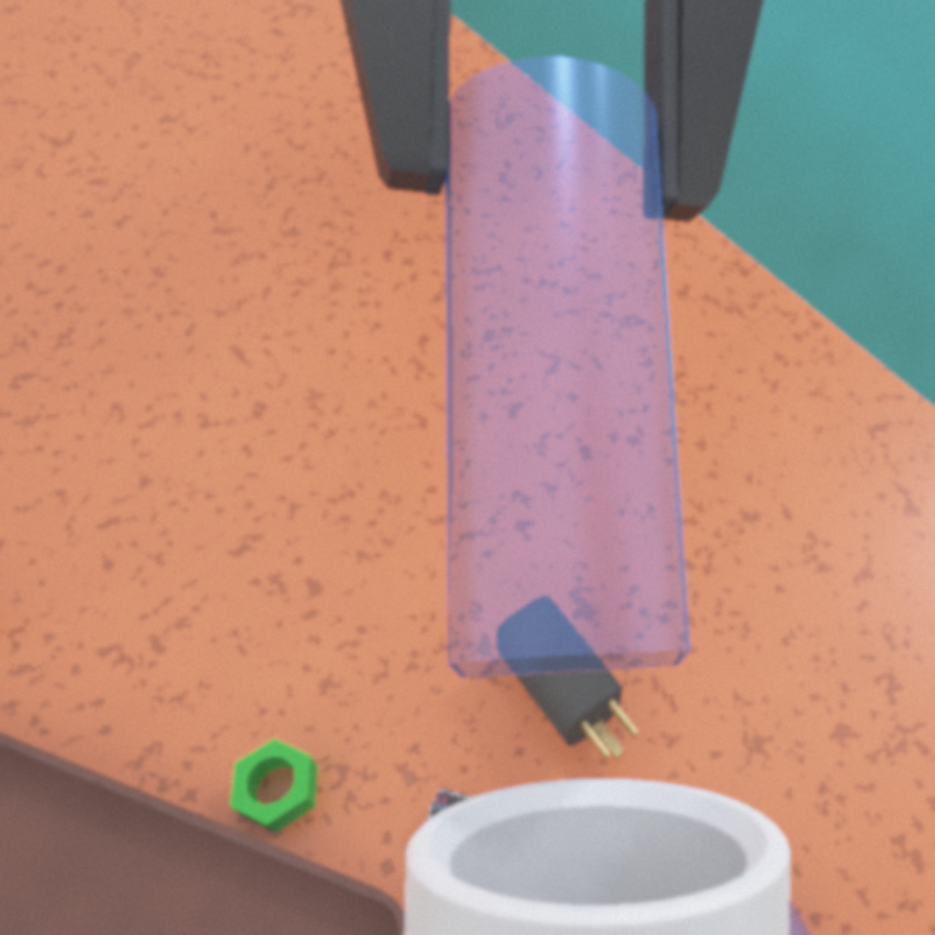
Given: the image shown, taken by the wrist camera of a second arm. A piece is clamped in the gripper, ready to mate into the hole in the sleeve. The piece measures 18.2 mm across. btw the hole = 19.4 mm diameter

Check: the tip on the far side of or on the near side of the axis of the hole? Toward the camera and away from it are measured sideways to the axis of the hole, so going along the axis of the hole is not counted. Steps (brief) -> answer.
Tip at [571, 671], hole at [599, 833]
Gap along the axis ≈ 9.1 mm
Pushed straight in, it lands at [569, 795]
Its miss has a component of 38.4 px to the far side
Scale that way ≈ 4.77 px/mm
Offset = 38.4 / 4.77 = 8.1 mm
Answer: far side
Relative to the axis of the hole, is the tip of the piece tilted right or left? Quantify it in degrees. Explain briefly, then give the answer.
Tip at [571, 671]
30 mm back along its center line: [557, 298]
If it were straight, that would be at [576, 276]
The difference has a component of 19.9 px left
At about 12.61 px/mm, that's 19.9 / 12.61 = 1.6 mm
Its back end leans asin(1.6 / 30) = 3° that way, so its tip points right
Answer: right, 3 degrees
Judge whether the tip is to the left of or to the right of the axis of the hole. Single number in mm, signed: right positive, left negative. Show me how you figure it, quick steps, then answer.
Tip at [571, 671], hole at [599, 833]
Gap along the axis ≈ 9.1 mm
Pushed straight in, it lands at [569, 795]
Its miss has a component of 30.4 px left
Scale that way ≈ 14.24 px/mm
Offset = 30.4 / 14.24 = 2.1 mm
Answer: -2.1
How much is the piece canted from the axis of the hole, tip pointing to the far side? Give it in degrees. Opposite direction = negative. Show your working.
If it were straight, the piece would be seen about 80° from end-on
It's seen about 90° from end-on
Its back end leans 90 - 80 = 10° to the far side, so its tip points to the near side
Answer: -10
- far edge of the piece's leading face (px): [573, 672]
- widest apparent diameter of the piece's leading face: 218 px
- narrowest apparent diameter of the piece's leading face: 1 px
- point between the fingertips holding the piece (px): [552, 198]
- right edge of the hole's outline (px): [745, 831]
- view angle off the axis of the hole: 71 degrees
